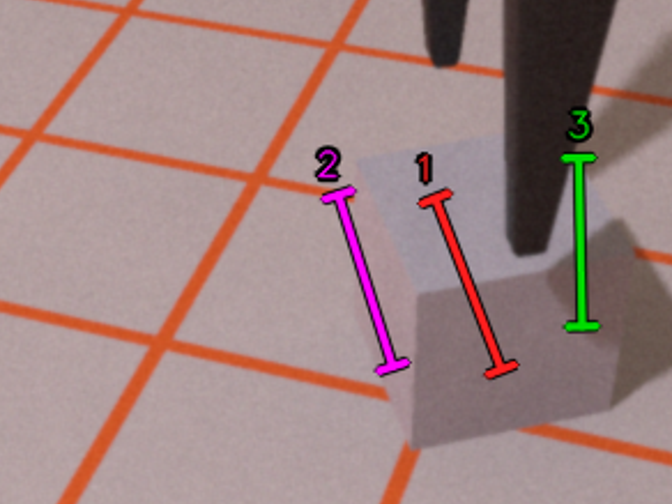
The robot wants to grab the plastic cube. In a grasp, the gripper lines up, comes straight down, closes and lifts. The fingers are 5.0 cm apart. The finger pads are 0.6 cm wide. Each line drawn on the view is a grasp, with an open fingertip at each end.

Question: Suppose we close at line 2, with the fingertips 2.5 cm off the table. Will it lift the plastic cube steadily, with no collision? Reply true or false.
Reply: false
